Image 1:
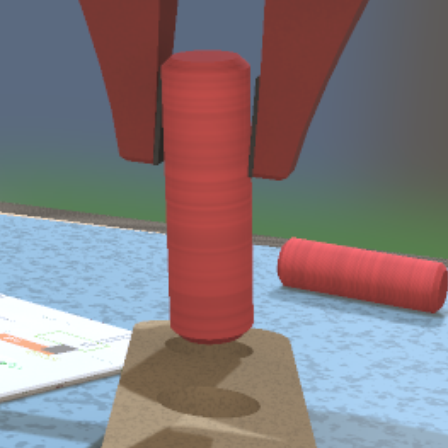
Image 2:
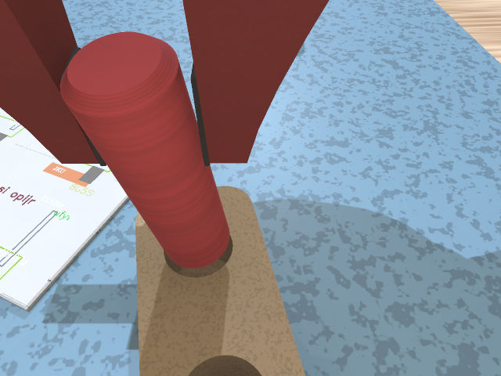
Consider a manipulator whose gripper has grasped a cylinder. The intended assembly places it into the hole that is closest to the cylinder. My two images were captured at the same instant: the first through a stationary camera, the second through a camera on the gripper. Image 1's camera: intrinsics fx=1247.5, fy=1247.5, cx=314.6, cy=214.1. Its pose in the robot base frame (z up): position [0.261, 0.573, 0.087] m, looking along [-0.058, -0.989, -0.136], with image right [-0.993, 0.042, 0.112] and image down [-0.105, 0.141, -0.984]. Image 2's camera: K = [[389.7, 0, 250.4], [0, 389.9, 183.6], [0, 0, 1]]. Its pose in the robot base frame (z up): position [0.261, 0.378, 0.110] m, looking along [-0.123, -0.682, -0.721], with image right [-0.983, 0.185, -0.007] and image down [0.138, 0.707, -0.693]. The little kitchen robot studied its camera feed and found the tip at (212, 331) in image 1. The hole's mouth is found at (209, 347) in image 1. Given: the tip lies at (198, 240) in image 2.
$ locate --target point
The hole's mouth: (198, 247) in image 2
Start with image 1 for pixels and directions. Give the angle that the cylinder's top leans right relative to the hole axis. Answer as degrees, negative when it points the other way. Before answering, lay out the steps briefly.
Tip at (212, 331)
50 mm back along its center line: (206, 99)
If it were straight, that would be at (236, 96)
The difference has a component of 29.3 px left
At about 4.95 px/mm, that's 29.3 / 4.95 = 5.9 mm
Its top leans asin(5.9 / 50) = 7° that way, so its tip points right
Answer: -7

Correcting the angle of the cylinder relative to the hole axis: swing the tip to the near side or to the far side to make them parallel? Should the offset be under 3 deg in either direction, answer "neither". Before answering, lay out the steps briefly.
If it were straight, the cylinder would be seen about 76° from end-on
It's seen about 67° from end-on
Its top leans 76 - 67 = 9° to the near side, so its tip points to the far side
Answer: near side

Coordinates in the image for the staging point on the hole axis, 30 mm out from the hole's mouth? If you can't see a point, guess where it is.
(223, 207)

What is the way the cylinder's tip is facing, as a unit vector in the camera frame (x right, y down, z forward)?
[0.00, 0.96, 0.30]

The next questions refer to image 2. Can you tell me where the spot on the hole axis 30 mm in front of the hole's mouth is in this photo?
(184, 167)

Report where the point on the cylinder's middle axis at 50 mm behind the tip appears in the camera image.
(135, 105)

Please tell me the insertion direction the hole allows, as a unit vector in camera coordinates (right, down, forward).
[0.01, 0.69, 0.72]

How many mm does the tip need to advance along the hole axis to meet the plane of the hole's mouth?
3.4 mm

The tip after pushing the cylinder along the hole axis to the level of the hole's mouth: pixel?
(199, 247)

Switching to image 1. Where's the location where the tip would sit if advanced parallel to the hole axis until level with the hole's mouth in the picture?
(210, 347)
